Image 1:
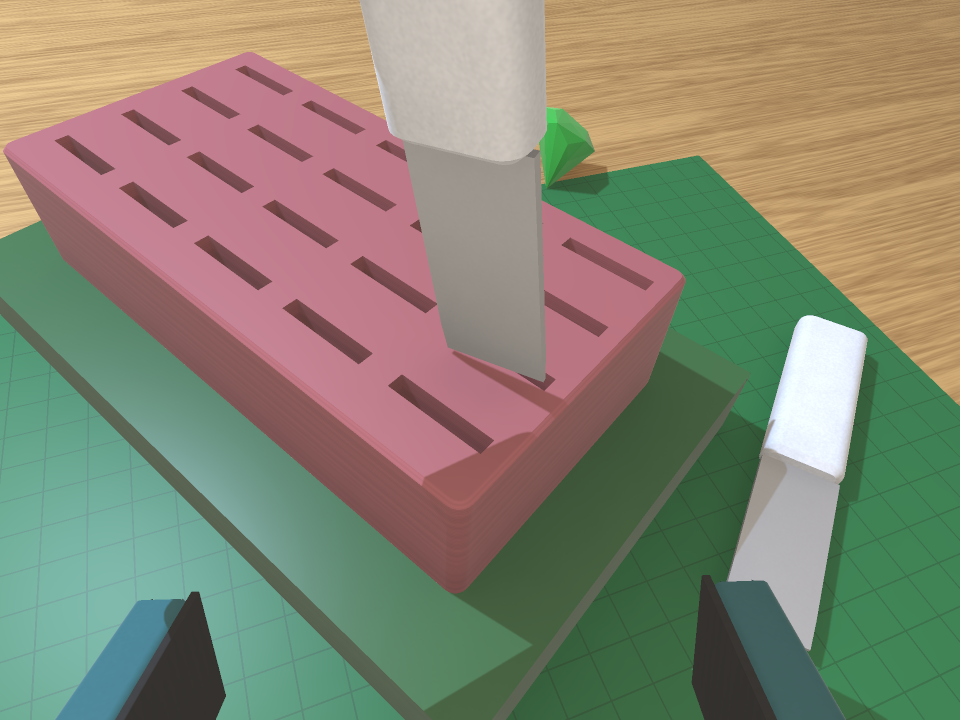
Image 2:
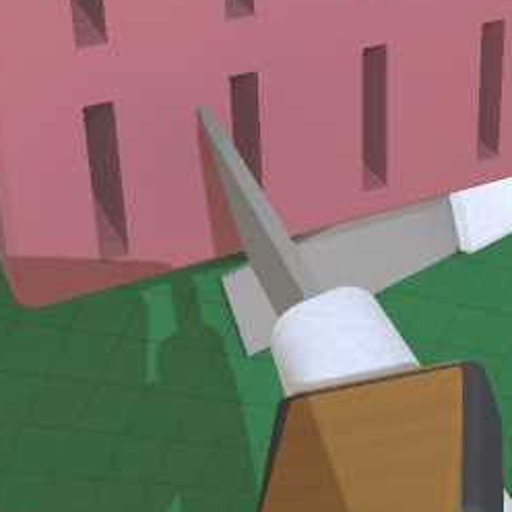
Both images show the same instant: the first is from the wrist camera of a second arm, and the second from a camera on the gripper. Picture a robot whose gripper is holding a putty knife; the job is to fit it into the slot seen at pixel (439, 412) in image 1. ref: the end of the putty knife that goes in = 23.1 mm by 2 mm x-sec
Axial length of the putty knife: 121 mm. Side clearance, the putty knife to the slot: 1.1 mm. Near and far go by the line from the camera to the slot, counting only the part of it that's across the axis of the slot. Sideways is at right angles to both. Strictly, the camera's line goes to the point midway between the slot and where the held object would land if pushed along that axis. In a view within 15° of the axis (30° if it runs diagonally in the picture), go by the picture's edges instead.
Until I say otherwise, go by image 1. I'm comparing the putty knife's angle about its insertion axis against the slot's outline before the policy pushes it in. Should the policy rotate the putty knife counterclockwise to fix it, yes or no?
No.

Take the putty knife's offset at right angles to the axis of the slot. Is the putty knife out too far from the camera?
Yes

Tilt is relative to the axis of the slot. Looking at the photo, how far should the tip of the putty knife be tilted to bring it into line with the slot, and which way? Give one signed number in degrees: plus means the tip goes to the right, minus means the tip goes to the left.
-8°

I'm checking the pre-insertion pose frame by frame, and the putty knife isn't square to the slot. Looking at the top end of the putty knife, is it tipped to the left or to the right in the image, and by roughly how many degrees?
To the left, about 8°

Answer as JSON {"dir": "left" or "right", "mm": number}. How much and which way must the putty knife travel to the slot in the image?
{"dir": "left", "mm": 11.1}

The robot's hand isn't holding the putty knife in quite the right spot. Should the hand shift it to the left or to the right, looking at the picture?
It should shift it to the left.

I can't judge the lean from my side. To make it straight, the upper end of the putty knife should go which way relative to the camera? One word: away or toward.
away

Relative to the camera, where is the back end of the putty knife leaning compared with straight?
Toward the camera

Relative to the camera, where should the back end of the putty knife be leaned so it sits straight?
Away from the camera
